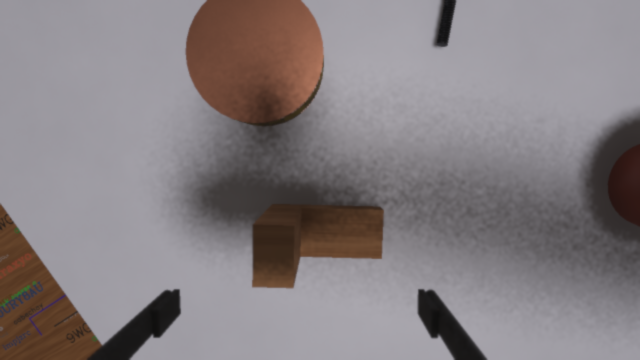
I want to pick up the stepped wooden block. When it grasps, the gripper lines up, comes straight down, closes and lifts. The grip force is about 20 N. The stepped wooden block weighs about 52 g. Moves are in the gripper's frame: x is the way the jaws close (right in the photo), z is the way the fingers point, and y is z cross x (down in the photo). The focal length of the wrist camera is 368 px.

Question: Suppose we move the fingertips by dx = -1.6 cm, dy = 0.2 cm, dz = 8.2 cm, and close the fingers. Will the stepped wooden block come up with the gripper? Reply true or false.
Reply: true

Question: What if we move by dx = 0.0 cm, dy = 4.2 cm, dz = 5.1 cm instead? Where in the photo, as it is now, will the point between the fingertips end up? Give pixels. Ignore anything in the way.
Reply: [306, 338]
